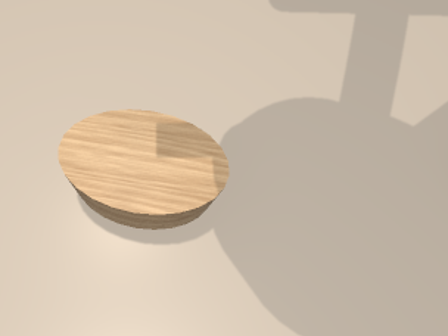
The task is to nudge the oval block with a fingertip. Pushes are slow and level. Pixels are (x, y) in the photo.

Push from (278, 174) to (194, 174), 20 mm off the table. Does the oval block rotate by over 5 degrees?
No.
